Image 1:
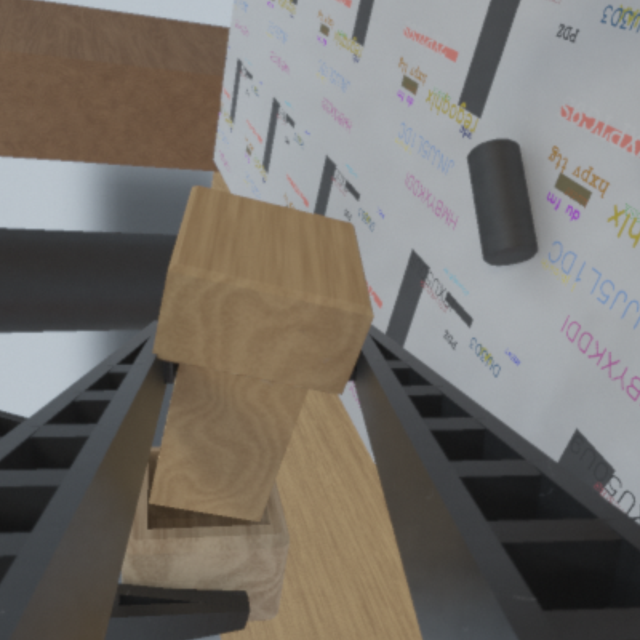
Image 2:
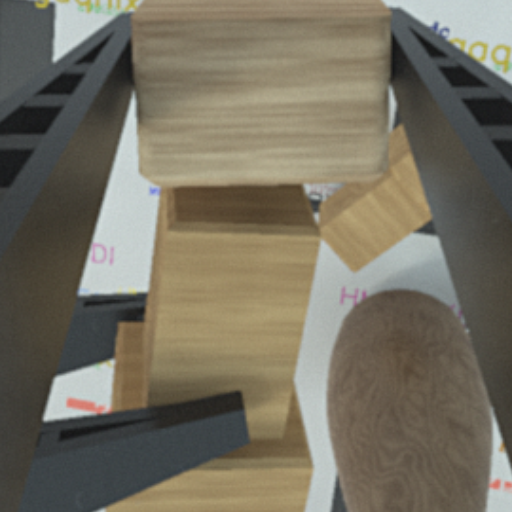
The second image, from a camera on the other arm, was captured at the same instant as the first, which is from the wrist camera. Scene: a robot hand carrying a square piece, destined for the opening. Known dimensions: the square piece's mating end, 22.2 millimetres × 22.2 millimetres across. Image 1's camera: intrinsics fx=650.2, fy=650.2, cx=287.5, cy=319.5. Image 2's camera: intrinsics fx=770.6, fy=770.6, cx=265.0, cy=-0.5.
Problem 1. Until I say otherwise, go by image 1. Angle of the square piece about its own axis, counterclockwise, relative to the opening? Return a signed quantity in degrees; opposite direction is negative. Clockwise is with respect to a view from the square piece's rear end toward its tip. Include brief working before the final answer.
Across its tip, its midline runs from (161, 465) to (255, 482)
Matched to the opening, that would run from (161, 470) to (255, 476)
So it's rolled about 8° clockwise
So: -8

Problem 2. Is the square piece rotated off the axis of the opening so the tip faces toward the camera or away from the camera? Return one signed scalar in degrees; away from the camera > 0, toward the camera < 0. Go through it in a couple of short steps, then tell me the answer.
If it were straight, the square piece would be seen about 51° from end-on
It's seen about 43° from end-on
Its rear end leans 51 - 43 = 8° toward the camera, so its tip points away from the camera
So: 8

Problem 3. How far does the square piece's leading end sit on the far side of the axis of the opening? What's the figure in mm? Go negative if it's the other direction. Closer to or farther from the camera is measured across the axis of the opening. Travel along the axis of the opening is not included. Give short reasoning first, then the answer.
Image 1: tip at (209, 473), opening at (205, 485)
Image 2: tip at (238, 185), opening at (267, 141)
Let g be the gap along the axis, d the offset away from image 1's camera, and s the offset to the right in image 1
s ≈ 0.5 mm
In image 1 it looks 2.5 mm out along the axis: 0.76 g + 0.65 d = 2.5
In image 2 it looks -4.6 mm across the axis (right is positive): 0.99 d - 0.13 s = -4.6
Solving: g = 7.2 mm, d = -4.6 mm
So: -4.6

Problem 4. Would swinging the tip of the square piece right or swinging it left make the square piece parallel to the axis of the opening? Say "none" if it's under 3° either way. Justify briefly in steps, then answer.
Tip at (209, 473)
50 mm back along its center line: (265, 275)
If it were straight, that would be at (228, 251)
The difference has a component of 38.6 px right
At about 5.73 px/mm, that's 38.6 / 5.73 = 6.7 mm
Its rear end leans asin(6.7 / 50) = 8° that way, so its tip points left
So: Right

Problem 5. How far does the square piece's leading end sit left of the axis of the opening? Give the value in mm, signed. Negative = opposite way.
-0.5

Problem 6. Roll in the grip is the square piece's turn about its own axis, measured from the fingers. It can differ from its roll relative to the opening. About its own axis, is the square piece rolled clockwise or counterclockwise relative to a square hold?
Clockwise

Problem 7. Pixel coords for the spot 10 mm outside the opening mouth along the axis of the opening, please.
(208, 449)

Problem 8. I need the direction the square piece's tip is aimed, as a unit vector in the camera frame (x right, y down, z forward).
[-0.26, 0.81, 0.53]

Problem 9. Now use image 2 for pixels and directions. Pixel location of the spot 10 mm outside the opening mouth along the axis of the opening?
(268, 201)

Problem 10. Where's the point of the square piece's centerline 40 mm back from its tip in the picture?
(207, 388)

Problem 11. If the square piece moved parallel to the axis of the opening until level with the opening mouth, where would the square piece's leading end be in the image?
(237, 141)

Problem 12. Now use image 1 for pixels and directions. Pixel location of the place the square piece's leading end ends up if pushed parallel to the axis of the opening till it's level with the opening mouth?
(206, 499)
